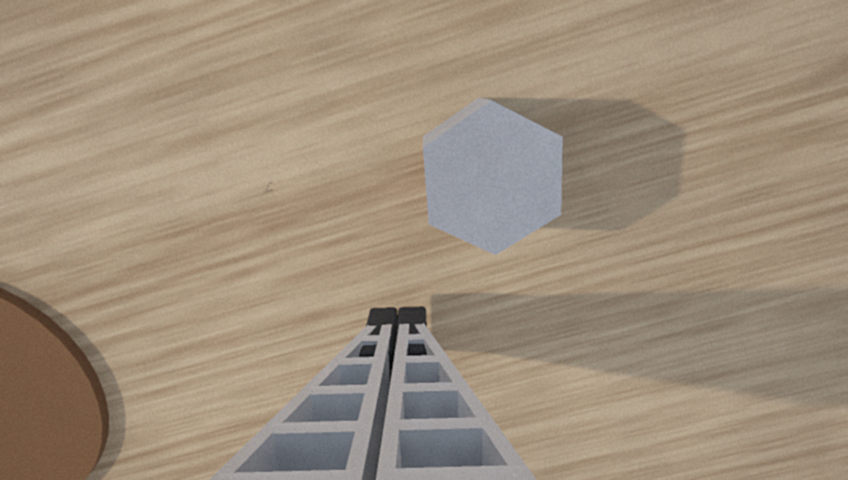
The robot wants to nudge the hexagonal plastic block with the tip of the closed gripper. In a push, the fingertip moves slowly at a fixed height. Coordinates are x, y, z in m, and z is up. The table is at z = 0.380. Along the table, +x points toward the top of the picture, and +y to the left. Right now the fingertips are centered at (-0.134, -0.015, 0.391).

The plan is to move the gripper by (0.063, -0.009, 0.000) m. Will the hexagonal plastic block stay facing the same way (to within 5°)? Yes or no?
No

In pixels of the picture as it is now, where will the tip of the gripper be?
(430, 127)

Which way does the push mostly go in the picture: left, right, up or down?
up

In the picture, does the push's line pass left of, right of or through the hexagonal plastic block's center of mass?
Left of it

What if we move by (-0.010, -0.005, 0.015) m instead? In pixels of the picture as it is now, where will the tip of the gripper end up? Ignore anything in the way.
(414, 393)
